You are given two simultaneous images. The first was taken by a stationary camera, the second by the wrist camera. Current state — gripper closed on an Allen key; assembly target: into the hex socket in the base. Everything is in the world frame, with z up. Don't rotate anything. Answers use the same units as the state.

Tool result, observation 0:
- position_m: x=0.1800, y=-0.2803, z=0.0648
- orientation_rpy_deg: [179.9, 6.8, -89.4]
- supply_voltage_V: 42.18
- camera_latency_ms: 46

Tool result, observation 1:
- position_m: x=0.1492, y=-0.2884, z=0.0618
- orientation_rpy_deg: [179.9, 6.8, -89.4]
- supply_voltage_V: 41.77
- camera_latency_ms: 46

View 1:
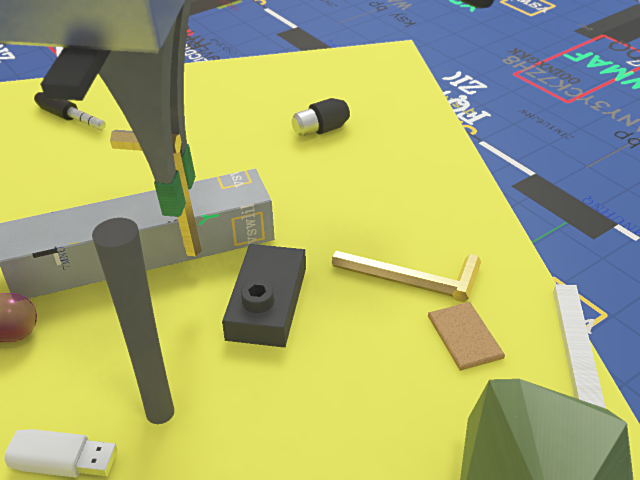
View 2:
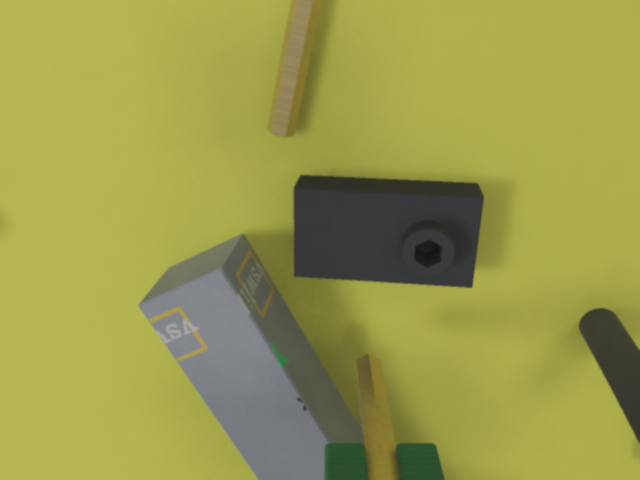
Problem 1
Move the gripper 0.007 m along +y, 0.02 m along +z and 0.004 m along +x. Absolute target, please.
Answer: x=0.1532, y=-0.2814, z=0.0818

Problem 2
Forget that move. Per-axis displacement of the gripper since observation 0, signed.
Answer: x=-0.0308, y=-0.0081, z=-0.0030

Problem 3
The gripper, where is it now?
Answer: x=0.1492, y=-0.2884, z=0.0618

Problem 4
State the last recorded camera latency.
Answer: 46 ms
